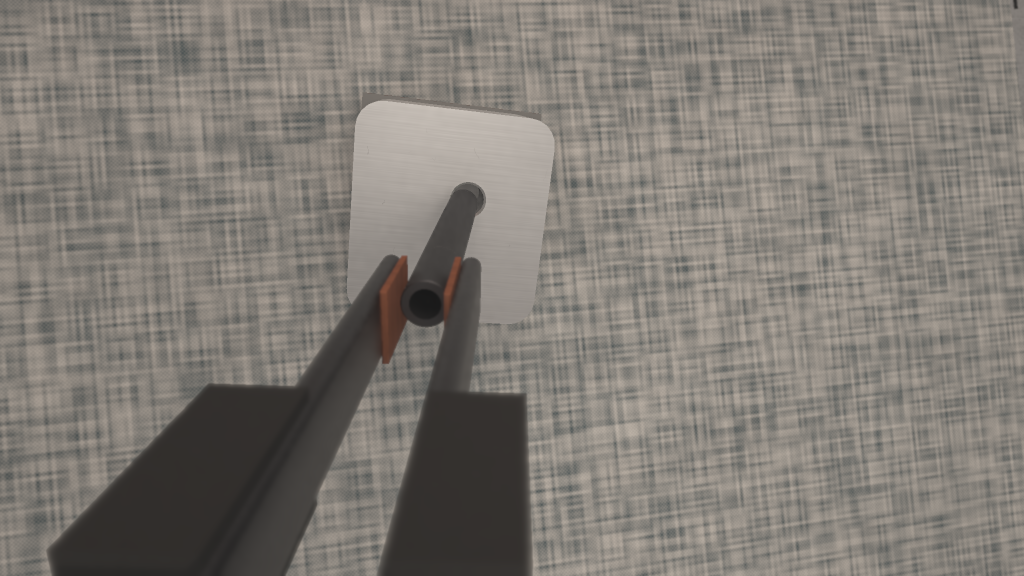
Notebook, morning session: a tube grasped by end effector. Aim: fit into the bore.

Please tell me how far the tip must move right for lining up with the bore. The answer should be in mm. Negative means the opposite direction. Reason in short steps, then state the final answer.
Tip at (463, 203), bore at (468, 200)
Gap along the axis ≈ 4.9 mm
Pushed straight in, it lands at (462, 201)
Its miss has a component of 5.5 px left
Scale that way ≈ 2.15 px/mm
Offset = 5.5 / 2.15 = 2.6 mm
Answer: +2.6

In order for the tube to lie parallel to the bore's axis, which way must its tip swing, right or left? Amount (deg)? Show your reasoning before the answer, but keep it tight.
Tip at (463, 203)
50 mm back along its center line: (453, 228)
If it were straight, that would be at (472, 225)
The difference has a component of 18.3 px left
At about 2.59 px/mm, that's 18.3 / 2.59 = 7.1 mm
Its rear end leans asin(7.1 / 50) = 8° that way, so its tip points right
Answer: 8° left

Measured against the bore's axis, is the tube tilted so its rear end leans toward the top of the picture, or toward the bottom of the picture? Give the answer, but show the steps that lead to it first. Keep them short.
Tip at (463, 203)
50 mm back along its center line: (453, 228)
If it were straight, that would be at (472, 225)
The difference has a component of 3.4 px toward the bottom of the picture
At about 2.55 px/mm, that's 3.4 / 2.55 = 1.3 mm
Its rear end leans asin(1.3 / 50) = 1° that way, so its tip points toward the top of the picture
Answer: down
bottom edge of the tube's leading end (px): (463, 217)
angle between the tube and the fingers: 0°
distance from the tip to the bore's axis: 2.7 mm
